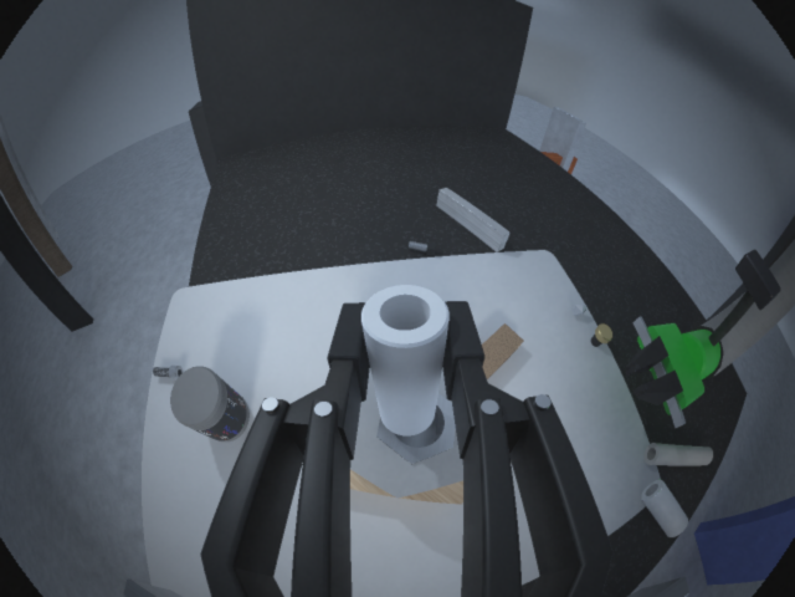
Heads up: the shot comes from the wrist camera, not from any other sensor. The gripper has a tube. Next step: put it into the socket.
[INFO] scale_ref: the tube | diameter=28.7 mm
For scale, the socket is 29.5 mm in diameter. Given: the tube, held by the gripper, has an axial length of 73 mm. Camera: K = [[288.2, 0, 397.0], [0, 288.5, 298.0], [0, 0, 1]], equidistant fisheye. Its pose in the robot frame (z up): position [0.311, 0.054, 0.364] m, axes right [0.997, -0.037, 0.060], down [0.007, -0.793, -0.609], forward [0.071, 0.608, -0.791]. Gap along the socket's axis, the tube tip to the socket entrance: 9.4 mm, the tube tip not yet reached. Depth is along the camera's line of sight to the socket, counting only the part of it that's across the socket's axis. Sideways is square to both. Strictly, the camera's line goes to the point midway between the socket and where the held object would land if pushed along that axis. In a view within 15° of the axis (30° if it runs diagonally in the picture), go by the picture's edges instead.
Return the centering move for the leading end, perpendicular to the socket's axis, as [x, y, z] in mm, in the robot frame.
[6.6, -4.1, 0.0]

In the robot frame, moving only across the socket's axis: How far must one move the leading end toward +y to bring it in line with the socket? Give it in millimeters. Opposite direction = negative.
-4.1

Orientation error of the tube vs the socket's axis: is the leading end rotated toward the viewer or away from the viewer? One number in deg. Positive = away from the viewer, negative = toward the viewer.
-7

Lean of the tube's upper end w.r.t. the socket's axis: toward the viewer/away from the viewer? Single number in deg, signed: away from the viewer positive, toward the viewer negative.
7

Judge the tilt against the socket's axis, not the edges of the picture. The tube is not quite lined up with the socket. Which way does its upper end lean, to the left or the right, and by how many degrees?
To the left, 9°

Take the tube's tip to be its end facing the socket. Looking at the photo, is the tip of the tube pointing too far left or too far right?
It's pointing too far right.

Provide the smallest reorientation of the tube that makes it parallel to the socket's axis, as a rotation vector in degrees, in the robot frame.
[11, 5, 0]
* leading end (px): (407, 410)
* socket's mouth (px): (418, 421)
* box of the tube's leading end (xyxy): [379, 387, 434, 435]
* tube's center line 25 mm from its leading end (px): (406, 386)
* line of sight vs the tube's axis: 26°
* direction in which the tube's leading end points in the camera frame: [0.04, 0.74, 0.67]
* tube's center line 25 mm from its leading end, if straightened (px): (412, 395)
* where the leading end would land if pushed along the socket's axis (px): (405, 415)
